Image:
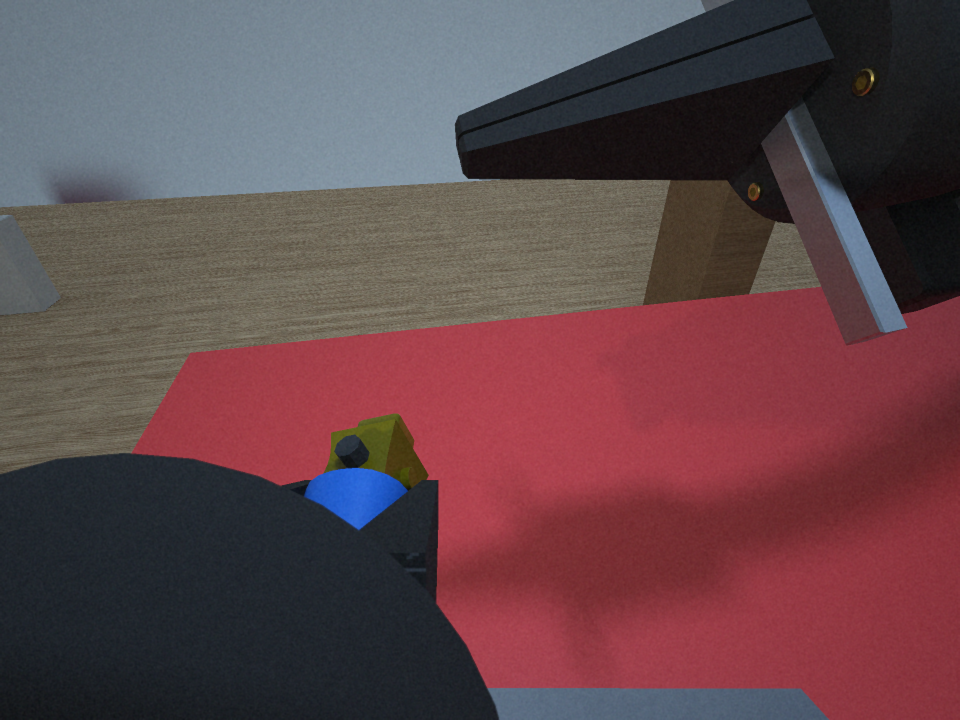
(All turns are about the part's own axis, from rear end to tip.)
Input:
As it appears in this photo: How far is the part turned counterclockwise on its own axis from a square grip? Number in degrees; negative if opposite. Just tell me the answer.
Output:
+16
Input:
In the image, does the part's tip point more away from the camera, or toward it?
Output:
away
